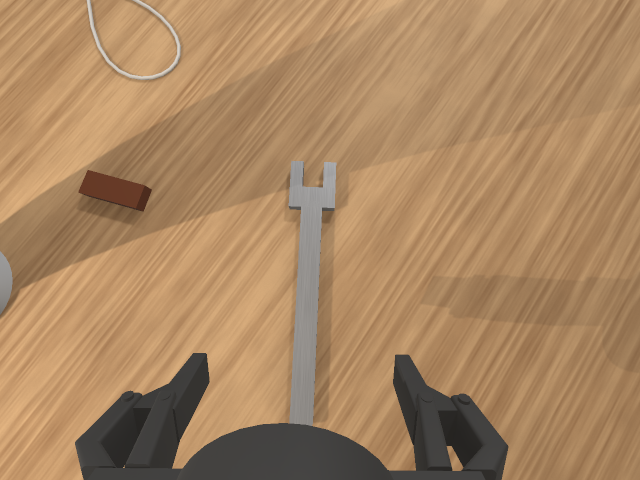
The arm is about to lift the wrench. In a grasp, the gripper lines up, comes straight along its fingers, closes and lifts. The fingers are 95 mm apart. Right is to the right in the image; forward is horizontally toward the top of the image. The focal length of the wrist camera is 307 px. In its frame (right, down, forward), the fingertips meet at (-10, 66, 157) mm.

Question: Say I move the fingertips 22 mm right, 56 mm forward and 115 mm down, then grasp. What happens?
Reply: It's held firmly, and lifts cleanly.
